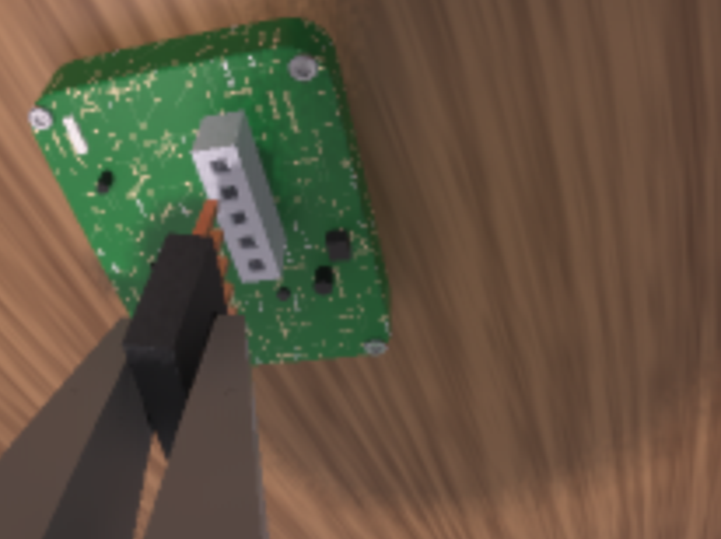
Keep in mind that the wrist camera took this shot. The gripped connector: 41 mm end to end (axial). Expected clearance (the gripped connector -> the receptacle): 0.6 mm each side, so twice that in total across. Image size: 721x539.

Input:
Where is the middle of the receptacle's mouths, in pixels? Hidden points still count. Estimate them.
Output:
[238, 219]
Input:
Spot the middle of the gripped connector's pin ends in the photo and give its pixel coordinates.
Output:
[223, 260]
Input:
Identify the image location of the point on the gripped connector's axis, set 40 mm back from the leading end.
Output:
[171, 413]
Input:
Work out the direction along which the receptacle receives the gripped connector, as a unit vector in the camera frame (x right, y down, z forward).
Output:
[0.04, -0.72, 0.69]
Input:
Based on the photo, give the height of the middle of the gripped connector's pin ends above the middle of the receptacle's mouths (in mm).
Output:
22.5 mm
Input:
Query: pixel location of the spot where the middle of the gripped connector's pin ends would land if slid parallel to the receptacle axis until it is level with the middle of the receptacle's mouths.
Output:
[238, 194]
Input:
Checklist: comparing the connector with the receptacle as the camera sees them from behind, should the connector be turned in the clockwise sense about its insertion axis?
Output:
No
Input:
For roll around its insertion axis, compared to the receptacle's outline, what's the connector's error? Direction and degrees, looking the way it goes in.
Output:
Clockwise 10°
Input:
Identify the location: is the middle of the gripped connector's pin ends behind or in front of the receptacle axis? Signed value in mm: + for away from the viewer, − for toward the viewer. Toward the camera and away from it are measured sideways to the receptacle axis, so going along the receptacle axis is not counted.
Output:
-7.7
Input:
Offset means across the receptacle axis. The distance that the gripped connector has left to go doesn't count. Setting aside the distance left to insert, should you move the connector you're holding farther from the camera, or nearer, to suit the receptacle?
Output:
Farther
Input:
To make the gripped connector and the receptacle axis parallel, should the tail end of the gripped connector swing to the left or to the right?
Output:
Right
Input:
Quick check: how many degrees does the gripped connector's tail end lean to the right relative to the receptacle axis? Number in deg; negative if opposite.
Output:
-5
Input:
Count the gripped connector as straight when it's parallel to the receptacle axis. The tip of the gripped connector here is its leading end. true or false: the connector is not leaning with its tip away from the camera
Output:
true
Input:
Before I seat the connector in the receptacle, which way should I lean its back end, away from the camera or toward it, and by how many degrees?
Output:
Toward the camera, by 2 degrees.
